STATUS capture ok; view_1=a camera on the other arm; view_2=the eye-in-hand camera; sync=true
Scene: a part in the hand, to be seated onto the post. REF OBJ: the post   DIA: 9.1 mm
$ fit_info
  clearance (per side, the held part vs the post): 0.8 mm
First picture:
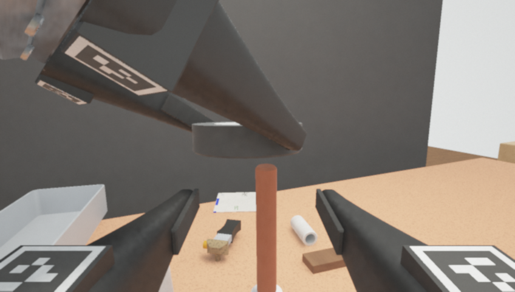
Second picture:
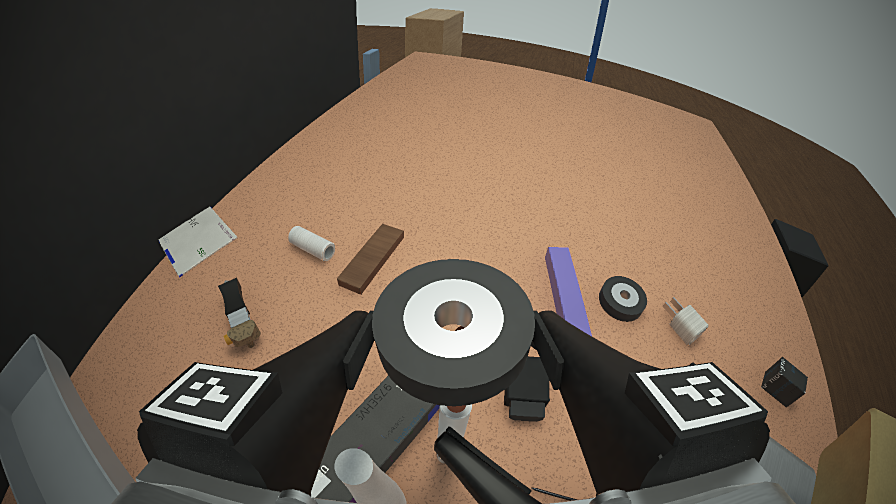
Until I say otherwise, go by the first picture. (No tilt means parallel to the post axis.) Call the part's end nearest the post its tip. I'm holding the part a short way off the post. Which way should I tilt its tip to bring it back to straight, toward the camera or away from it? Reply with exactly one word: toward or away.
away

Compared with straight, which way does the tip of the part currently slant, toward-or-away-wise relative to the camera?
Toward the camera

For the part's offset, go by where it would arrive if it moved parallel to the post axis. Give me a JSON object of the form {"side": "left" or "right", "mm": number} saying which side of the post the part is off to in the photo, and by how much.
{"side": "left", "mm": 7.7}

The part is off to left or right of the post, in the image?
Left

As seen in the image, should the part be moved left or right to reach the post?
Right
